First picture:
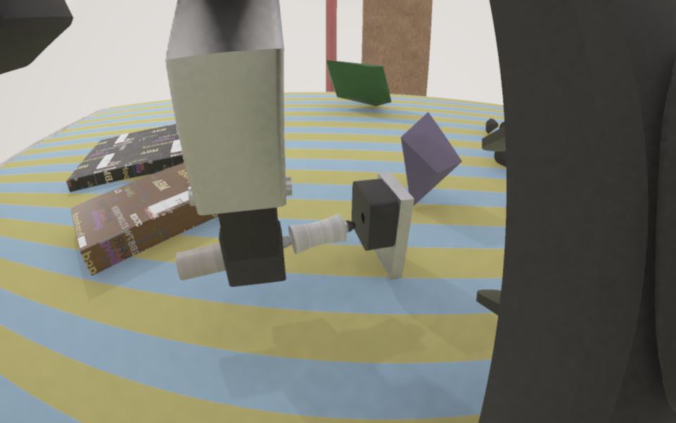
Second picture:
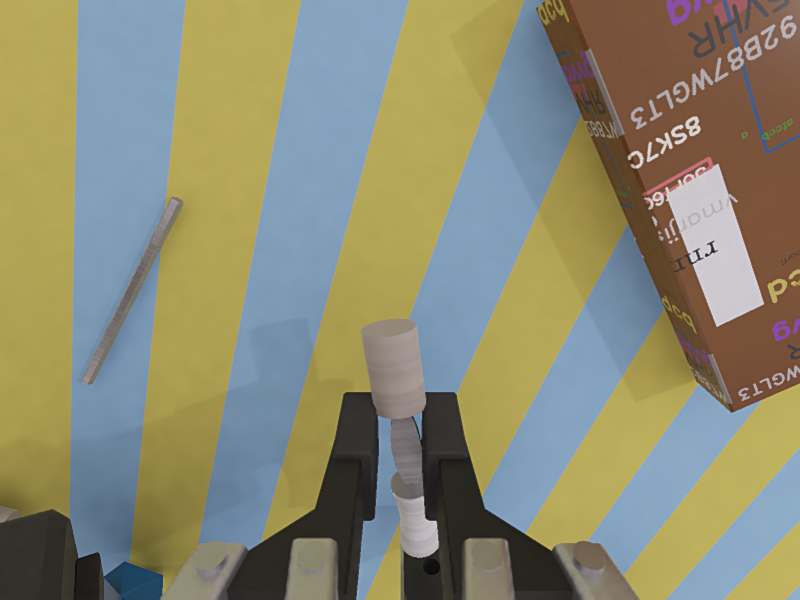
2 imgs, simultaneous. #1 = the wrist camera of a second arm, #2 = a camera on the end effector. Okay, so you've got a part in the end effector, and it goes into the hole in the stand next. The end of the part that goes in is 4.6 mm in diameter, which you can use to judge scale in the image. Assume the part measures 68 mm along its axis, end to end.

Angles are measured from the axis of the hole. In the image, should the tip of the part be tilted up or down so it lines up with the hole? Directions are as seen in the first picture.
down
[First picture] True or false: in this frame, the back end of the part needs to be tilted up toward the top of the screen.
True
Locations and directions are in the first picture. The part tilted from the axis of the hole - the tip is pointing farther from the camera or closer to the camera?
farther
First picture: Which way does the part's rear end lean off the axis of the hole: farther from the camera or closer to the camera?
closer
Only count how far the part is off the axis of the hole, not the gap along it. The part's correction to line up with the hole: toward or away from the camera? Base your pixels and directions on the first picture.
Away
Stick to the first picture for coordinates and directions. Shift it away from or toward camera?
Away
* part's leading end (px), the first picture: (354,224)
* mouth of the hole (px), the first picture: (363,218)
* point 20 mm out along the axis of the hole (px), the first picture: (313,224)
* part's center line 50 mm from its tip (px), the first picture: (226,255)
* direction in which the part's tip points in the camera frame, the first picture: [0.93, -0.22, 0.30]
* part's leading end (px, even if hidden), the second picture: (422,553)
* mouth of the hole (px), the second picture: (431,566)
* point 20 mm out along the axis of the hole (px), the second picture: (433,513)
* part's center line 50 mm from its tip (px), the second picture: (399,398)
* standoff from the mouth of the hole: 4.2 mm
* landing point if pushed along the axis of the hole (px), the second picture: (422,563)
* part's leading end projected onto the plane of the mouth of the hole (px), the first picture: (364,223)
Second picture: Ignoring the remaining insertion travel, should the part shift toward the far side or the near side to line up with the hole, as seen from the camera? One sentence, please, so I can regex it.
It should shift toward the near side.
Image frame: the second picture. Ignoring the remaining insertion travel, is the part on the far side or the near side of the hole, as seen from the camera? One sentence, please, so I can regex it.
It is on the far side.
